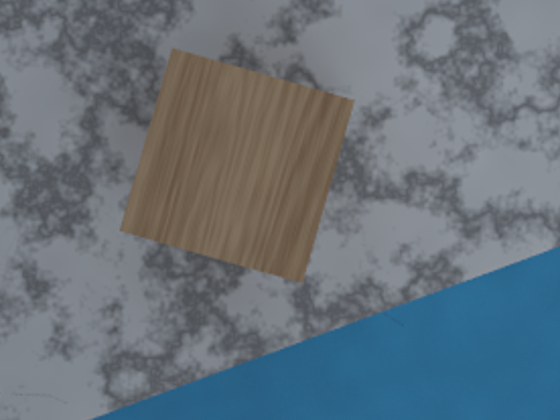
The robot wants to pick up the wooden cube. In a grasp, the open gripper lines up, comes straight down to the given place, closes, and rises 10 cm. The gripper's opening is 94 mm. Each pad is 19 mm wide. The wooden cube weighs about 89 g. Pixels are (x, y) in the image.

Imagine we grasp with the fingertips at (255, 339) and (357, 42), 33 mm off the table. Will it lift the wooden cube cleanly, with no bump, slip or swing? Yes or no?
Yes
